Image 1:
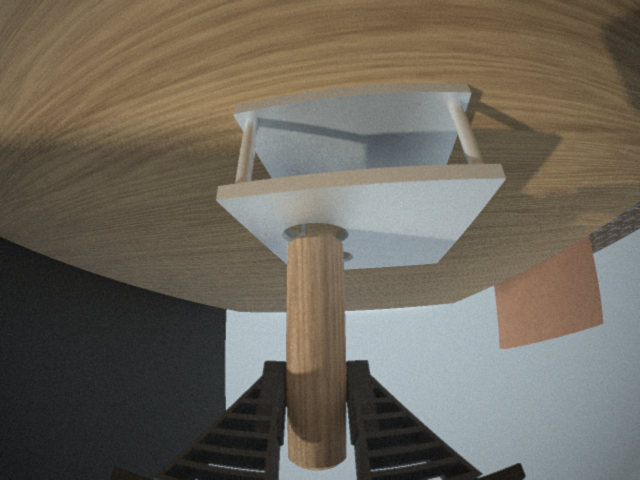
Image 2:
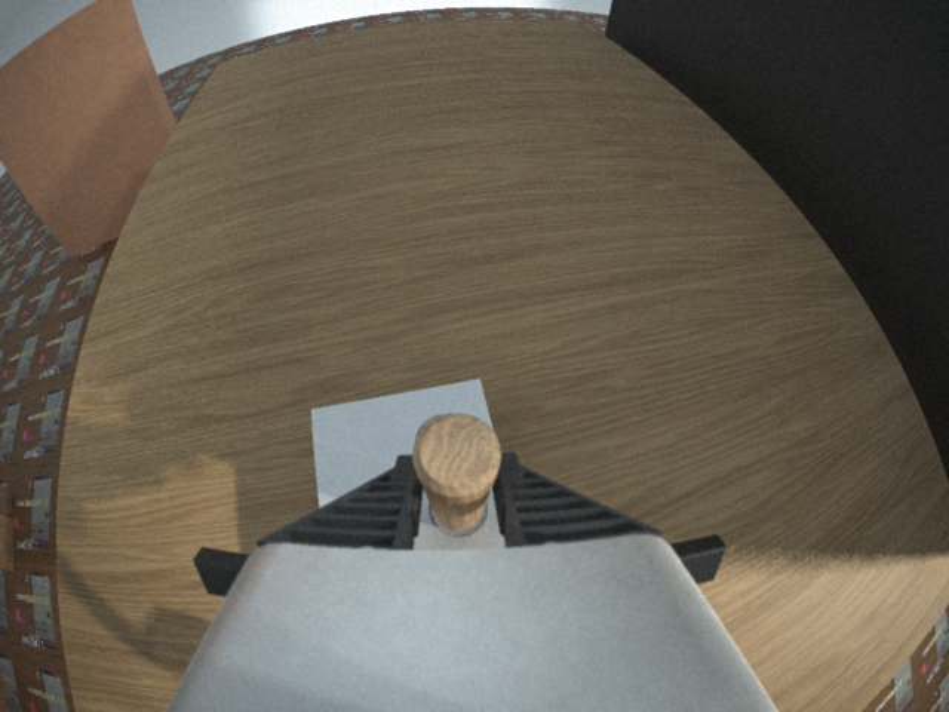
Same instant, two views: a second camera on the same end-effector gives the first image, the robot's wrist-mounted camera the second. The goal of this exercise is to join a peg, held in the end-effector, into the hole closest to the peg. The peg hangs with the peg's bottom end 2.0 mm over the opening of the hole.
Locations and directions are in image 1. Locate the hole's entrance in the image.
(315,235)
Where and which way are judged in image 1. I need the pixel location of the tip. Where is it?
(315,241)
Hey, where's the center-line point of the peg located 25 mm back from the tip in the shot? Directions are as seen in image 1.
(315,307)
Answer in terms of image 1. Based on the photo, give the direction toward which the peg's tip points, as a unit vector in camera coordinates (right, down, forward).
[-0.01, -0.94, 0.33]
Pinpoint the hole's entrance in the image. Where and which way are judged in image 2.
(458,508)
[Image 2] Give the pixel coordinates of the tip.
(458,506)
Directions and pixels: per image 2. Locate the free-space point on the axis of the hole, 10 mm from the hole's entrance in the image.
(458,504)
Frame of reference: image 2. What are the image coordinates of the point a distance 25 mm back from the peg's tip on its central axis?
(457,496)
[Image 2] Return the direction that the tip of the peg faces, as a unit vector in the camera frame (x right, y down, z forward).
[-0.03, 0.49, 0.87]
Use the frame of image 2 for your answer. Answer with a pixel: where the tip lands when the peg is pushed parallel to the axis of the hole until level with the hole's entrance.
(458,507)
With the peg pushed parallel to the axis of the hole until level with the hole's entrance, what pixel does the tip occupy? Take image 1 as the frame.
(315,236)
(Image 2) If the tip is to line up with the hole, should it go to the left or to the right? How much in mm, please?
0.0 mm
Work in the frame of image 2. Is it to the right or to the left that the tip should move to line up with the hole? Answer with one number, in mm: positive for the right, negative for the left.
0.0
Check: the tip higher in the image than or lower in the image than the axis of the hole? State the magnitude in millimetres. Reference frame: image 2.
0.4 mm higher
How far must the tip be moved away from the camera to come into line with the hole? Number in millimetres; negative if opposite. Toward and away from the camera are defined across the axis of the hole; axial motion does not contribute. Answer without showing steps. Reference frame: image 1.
-0.4
